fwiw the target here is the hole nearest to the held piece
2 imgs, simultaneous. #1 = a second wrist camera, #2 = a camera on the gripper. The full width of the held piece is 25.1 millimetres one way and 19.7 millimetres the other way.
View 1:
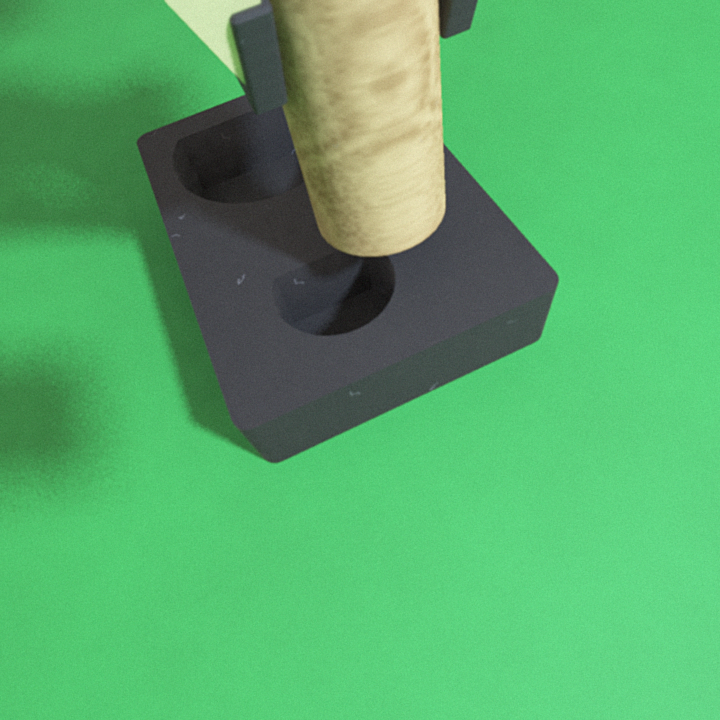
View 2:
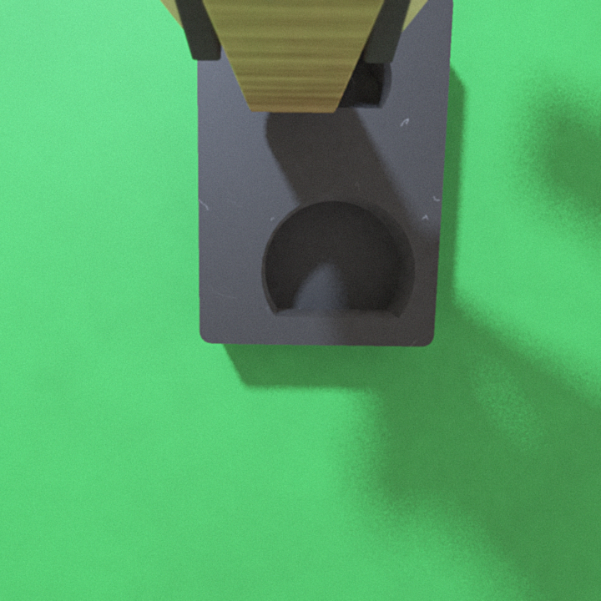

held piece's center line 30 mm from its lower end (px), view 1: (353, 50)
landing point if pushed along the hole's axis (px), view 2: (292, 94)
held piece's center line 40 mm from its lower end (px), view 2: (292, 7)

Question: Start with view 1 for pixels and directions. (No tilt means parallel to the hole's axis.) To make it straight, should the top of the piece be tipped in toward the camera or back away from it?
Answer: It should be tipped 4.7 degrees in toward the camera.

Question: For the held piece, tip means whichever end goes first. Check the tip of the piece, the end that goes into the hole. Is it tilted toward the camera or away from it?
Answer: Toward the camera

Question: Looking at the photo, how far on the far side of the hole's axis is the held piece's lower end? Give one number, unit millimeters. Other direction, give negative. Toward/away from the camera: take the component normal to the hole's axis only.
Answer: 8
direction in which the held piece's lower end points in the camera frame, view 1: [0.16, 0.56, 0.82]
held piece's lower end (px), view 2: (292, 81)
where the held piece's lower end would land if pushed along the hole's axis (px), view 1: (384, 242)
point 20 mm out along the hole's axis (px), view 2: (355, 43)
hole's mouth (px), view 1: (333, 282)
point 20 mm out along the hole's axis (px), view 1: (312, 210)

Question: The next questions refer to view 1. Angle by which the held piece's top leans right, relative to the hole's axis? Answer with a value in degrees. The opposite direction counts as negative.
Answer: -1.4
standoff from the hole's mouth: 9 mm
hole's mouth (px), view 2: (344, 78)
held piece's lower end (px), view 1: (380, 209)
